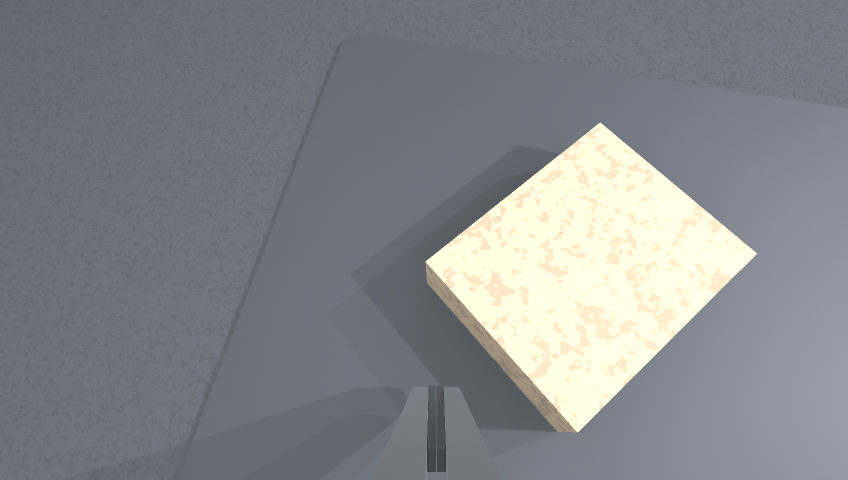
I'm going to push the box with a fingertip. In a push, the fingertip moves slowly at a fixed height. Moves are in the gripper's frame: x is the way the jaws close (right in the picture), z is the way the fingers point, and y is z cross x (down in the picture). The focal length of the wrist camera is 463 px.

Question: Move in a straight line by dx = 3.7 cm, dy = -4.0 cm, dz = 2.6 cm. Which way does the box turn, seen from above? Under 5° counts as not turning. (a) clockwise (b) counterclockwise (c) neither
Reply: a

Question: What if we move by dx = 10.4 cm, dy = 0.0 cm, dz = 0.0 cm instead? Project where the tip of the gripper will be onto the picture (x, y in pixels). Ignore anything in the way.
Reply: (745, 396)

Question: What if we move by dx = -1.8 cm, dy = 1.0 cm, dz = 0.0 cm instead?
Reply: (383, 422)

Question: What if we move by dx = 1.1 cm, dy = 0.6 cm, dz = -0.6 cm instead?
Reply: (468, 420)
